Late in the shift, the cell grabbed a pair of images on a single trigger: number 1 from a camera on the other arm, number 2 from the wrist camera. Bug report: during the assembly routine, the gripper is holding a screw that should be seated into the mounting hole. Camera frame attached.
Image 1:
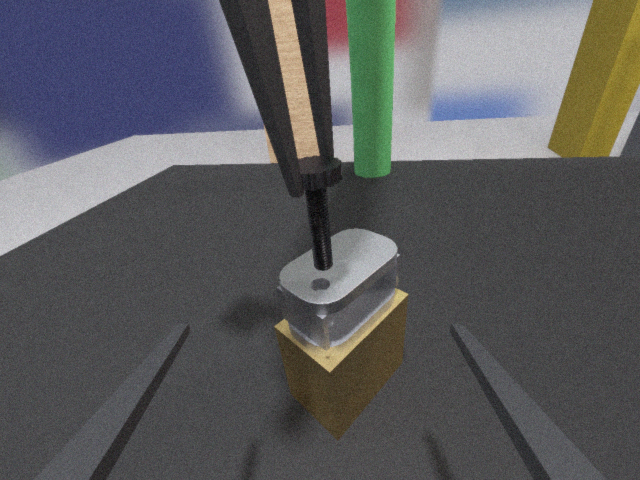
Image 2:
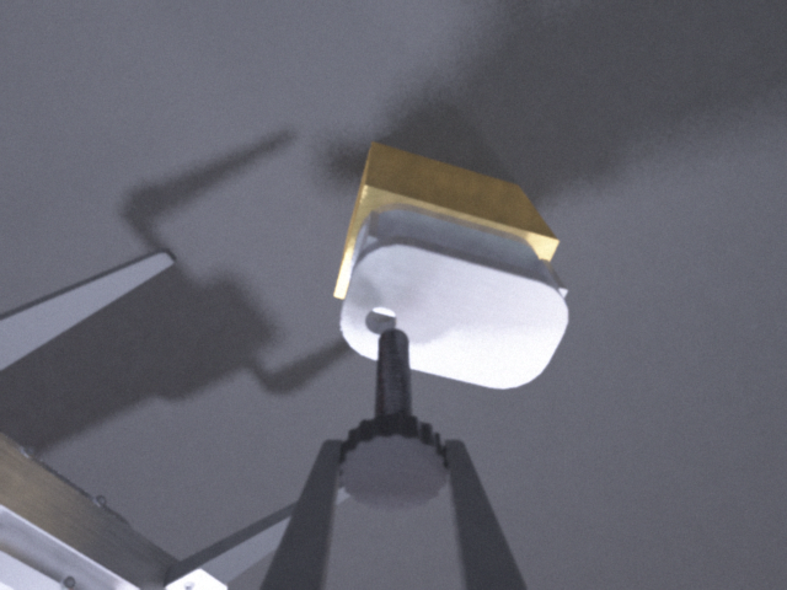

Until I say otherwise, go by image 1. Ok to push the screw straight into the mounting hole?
No. Shift the screw 2.8 mm left and 3.1 mm towards the camera. Then slide it straight in.
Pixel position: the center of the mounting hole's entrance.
(320, 284)
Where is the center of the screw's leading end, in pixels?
(323, 265)
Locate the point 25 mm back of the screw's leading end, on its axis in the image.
(319, 222)
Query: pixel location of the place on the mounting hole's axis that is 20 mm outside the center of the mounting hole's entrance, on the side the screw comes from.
(316, 253)
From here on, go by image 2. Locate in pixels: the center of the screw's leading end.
(393, 340)
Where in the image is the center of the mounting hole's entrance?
(380, 321)
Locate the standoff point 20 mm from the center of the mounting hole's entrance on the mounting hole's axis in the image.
(379, 357)
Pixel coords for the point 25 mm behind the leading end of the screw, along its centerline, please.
(393, 392)
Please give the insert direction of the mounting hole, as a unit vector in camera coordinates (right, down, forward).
[0.00, -0.48, 0.88]
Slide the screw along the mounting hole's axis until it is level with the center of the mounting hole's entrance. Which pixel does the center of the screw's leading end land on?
(393, 323)
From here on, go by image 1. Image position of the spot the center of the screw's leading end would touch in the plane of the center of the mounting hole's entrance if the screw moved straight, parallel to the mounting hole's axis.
(325, 280)
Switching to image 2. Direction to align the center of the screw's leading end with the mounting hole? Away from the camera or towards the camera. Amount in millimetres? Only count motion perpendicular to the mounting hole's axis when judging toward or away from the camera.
0.7 mm towards
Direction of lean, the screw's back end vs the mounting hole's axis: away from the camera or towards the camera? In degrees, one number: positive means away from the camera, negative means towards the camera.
0.0
